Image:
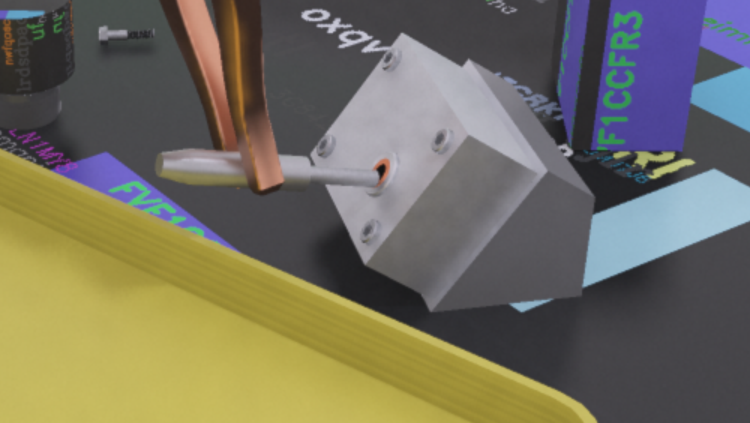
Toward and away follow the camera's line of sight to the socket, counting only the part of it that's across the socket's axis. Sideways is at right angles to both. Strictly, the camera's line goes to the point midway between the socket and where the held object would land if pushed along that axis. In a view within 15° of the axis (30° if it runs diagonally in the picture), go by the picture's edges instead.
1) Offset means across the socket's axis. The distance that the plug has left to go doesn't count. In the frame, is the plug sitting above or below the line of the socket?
Below
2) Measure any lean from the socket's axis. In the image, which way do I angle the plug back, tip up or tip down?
Tip down
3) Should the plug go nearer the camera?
No
